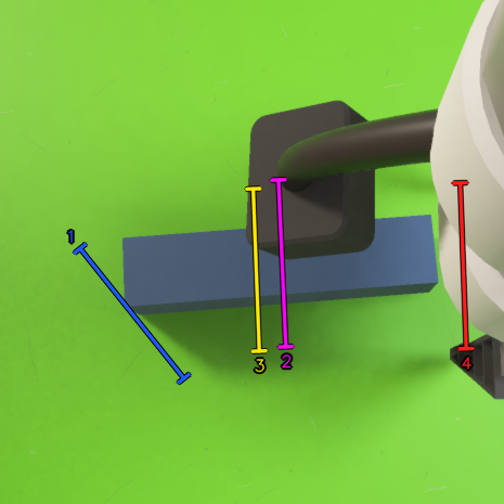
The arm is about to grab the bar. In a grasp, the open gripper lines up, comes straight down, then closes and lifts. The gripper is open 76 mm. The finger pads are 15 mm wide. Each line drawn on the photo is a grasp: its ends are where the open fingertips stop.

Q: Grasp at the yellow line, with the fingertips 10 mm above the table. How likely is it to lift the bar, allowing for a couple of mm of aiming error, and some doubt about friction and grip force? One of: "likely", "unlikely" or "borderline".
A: likely
